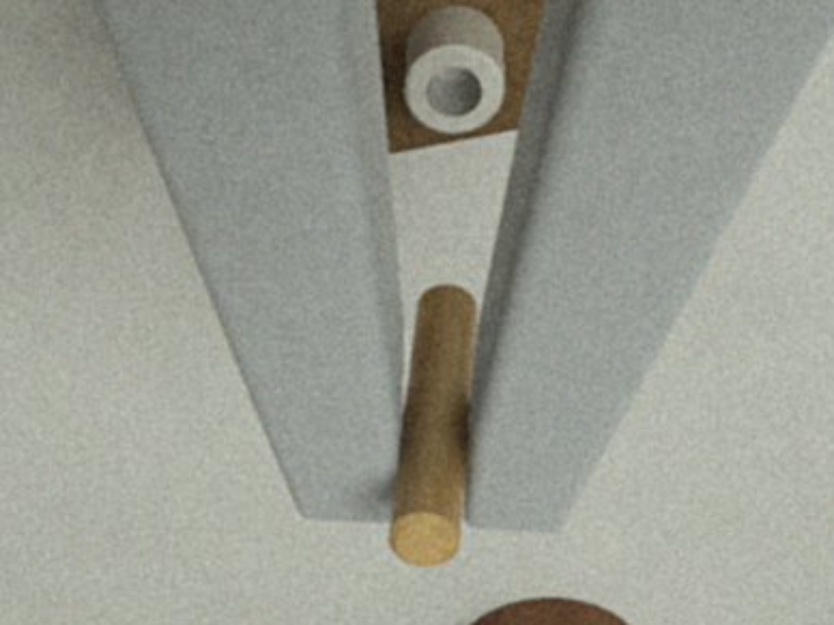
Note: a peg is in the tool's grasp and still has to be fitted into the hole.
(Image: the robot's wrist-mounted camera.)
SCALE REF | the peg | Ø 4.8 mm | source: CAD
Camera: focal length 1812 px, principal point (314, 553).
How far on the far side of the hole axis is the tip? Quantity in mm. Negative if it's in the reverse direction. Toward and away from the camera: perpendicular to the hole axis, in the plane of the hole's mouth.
+1.7
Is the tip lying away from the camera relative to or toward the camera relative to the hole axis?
away
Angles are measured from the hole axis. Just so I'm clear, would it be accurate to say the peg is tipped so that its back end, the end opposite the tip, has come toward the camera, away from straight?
Yes
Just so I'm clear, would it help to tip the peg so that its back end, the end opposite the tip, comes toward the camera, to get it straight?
No
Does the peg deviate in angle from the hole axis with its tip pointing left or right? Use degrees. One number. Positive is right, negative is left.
+3
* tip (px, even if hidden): (447, 306)
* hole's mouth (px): (454, 92)
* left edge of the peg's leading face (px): (424, 305)
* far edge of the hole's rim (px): (453, 117)
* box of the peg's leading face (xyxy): [424, 286, 470, 325]
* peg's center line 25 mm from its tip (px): (427, 509)
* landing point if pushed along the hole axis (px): (451, 109)
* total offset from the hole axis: 1.7 mm
